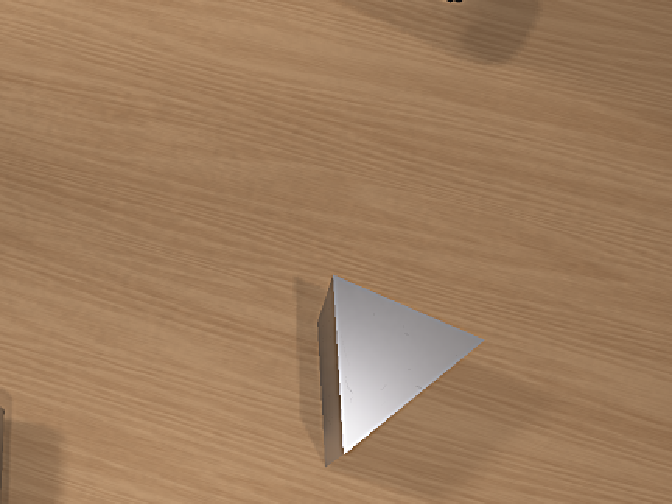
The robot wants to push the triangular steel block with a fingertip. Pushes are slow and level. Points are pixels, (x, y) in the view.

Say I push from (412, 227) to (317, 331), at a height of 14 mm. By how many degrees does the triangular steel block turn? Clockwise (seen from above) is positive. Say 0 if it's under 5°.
-27
